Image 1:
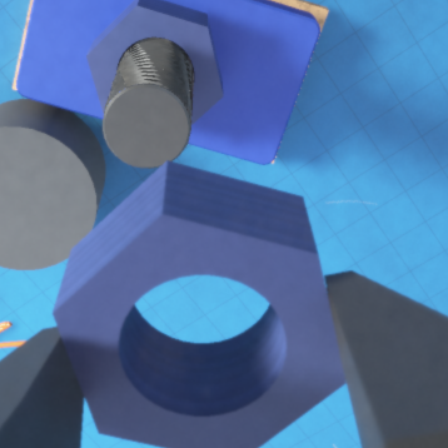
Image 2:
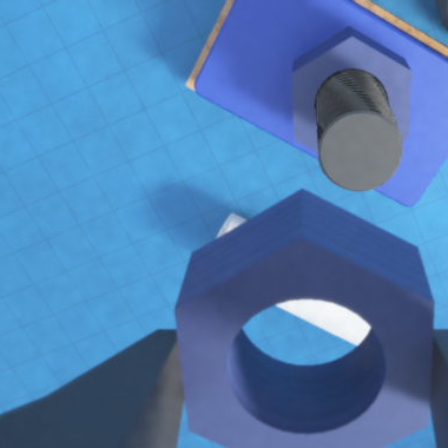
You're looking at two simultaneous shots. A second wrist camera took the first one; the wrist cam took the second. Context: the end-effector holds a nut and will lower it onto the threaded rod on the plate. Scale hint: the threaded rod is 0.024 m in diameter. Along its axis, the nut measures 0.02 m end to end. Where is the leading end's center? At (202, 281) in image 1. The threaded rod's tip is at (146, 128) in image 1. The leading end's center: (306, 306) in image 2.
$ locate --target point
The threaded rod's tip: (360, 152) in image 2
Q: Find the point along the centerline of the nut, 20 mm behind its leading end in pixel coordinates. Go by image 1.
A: (202, 347)
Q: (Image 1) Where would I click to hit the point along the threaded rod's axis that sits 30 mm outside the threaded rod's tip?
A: (138, 170)
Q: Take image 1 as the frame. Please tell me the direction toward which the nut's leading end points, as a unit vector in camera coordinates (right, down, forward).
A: [0.00, -0.45, 0.89]
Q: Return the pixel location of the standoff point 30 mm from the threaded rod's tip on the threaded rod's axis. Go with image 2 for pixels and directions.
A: (368, 191)
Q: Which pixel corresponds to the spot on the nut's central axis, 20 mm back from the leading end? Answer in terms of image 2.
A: (306, 368)
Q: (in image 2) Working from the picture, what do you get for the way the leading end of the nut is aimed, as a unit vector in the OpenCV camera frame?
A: [0.00, -0.45, 0.89]
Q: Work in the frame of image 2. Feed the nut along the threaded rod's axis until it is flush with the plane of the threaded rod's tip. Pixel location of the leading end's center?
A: (306, 152)
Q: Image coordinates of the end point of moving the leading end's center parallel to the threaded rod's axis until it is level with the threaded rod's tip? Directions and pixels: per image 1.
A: (202, 116)
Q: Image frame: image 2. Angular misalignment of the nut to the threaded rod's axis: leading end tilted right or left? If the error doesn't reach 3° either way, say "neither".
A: neither
